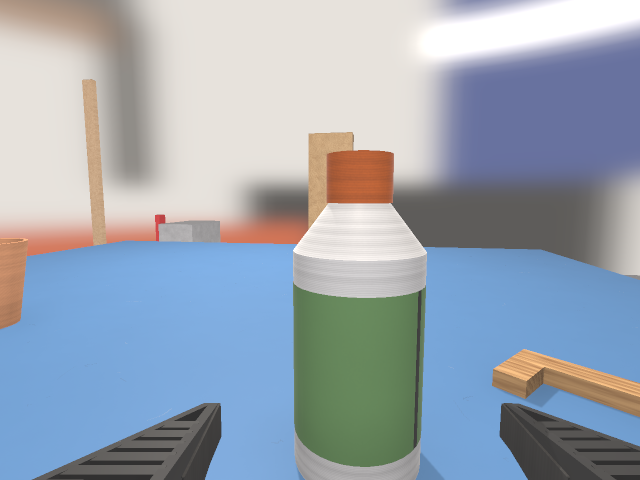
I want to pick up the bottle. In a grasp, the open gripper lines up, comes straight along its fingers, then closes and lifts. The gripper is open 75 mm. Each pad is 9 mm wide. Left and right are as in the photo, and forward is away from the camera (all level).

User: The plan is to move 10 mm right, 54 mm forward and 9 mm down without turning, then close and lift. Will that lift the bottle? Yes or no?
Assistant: Yes
